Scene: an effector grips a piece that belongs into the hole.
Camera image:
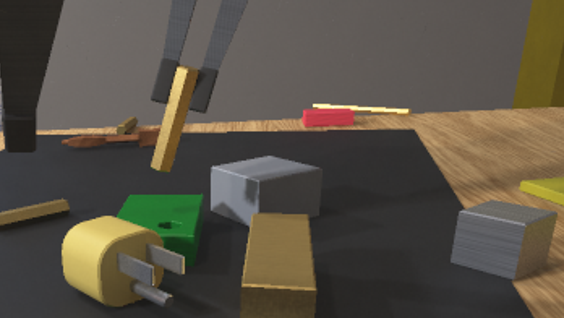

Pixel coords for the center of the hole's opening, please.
[169, 224]
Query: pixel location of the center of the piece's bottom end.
[160, 169]
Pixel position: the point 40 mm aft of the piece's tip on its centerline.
[187, 73]
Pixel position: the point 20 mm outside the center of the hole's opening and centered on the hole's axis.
[169, 178]
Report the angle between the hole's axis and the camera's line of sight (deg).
71°
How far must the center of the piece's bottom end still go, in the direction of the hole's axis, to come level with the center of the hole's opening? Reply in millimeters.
21 mm
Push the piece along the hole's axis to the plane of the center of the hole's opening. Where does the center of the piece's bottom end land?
[161, 215]
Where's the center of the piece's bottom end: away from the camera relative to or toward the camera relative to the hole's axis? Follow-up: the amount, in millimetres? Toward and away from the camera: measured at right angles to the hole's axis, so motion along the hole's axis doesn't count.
away, 13 mm
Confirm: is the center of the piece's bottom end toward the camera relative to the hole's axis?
no
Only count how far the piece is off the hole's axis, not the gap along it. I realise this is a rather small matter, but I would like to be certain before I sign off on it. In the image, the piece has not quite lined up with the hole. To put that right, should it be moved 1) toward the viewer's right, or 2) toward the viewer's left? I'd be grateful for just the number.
1
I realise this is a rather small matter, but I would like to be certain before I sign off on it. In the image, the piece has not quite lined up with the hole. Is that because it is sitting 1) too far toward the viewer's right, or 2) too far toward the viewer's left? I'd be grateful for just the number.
2
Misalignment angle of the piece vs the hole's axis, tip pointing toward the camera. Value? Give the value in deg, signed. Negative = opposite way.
-3
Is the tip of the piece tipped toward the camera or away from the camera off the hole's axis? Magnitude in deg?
away, 3°
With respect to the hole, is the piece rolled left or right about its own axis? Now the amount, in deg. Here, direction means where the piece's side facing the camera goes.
Unclear from this view: somewhere between 12° left and 21° right. A closer look or another angle would help.
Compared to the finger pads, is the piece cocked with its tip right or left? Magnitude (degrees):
0°
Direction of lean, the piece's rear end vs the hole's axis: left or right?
right
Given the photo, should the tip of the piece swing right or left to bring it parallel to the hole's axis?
right
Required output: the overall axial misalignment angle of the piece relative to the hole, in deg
16°
